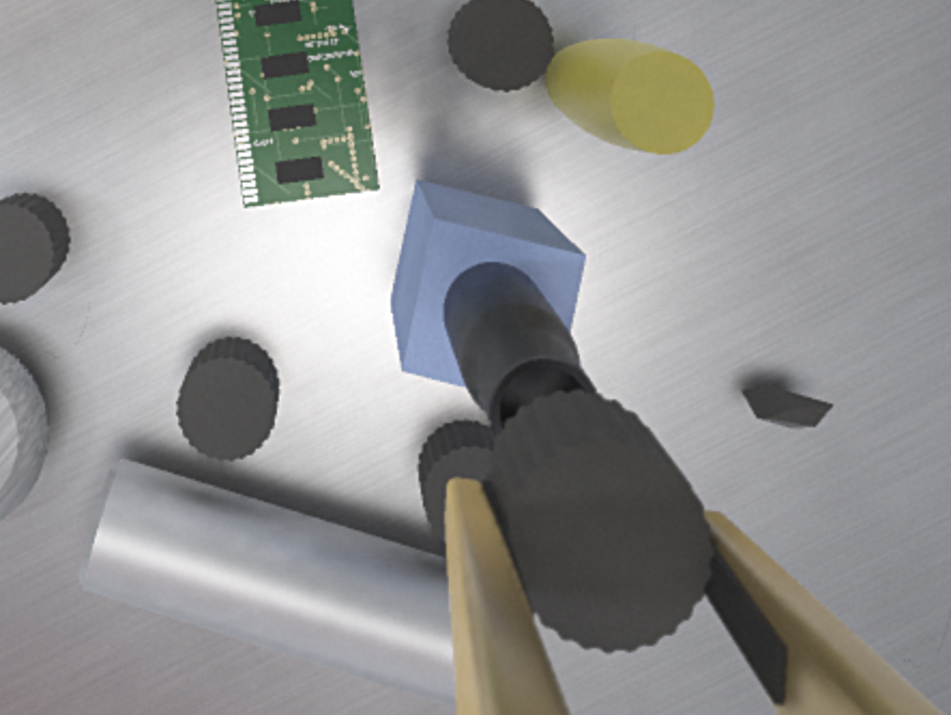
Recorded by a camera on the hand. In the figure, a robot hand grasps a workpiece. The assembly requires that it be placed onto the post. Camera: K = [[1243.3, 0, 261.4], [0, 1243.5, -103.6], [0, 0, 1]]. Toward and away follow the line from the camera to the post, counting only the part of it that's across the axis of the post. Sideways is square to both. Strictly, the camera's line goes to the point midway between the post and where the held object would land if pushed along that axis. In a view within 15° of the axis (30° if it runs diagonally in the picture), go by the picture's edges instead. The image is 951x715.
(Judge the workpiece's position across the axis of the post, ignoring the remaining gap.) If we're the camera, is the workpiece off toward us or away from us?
away from us
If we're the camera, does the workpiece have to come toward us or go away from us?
toward us
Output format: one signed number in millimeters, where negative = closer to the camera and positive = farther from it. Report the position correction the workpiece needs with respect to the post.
-0.7
